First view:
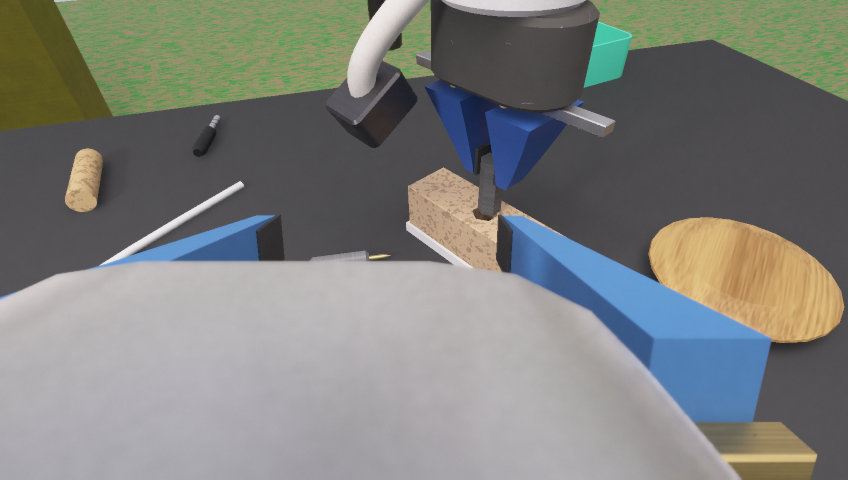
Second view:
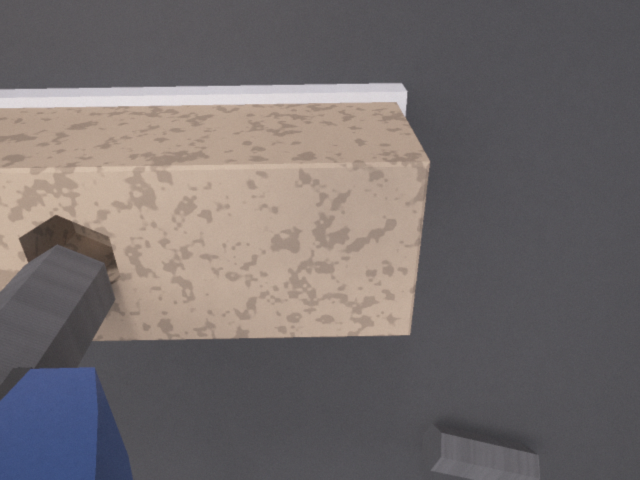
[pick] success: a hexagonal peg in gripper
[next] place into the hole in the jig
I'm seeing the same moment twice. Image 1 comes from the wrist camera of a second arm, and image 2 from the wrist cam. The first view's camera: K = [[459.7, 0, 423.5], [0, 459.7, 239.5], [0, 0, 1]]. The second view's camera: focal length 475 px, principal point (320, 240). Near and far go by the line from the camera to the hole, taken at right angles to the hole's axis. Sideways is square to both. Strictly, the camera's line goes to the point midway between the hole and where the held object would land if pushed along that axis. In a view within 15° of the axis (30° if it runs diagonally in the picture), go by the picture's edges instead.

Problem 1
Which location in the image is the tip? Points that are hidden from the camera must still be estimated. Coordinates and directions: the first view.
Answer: (489, 208)

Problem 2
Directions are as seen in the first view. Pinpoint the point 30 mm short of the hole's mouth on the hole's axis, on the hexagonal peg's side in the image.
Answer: (488, 173)

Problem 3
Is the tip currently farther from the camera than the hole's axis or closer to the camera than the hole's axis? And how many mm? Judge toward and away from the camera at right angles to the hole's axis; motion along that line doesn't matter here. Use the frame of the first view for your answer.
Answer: farther, 3 mm

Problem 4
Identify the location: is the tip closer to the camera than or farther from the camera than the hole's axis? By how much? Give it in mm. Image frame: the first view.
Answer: farther, 3 mm

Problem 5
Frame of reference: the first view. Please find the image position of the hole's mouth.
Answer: (484, 213)

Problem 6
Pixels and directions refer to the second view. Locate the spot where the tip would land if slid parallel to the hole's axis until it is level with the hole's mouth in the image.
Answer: (75, 276)

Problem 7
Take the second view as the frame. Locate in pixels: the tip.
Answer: (71, 282)

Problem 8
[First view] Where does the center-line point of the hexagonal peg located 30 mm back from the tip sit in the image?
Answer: (492, 168)

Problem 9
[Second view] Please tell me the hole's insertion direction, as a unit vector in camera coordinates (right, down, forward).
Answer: [-0.01, -0.52, 0.85]

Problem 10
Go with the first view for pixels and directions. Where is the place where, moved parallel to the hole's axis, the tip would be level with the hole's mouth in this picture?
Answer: (488, 210)

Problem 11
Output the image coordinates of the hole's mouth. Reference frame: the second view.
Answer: (71, 259)

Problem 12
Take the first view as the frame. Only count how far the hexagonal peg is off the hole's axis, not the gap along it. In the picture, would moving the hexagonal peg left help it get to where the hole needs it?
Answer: Yes

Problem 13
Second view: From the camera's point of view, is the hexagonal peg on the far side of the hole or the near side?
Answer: The far side

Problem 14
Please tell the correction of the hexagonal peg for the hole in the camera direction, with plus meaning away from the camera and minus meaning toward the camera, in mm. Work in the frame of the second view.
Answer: -3 mm
